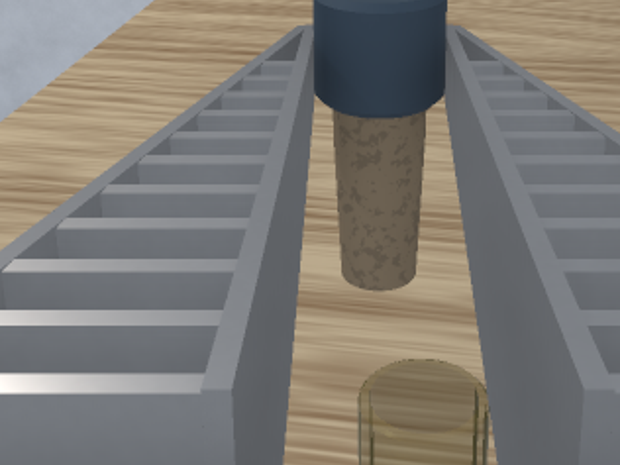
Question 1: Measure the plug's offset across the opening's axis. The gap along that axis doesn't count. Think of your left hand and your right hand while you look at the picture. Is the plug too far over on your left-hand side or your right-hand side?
It's too far over on the left-hand side.
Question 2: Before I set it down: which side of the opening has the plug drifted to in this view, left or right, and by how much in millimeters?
Left, 6 millimeters
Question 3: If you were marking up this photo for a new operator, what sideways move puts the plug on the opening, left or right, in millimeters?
Right, 6 mm
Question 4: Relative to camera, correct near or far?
Near
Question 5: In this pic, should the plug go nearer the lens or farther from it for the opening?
Nearer
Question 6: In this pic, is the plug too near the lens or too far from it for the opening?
Too far
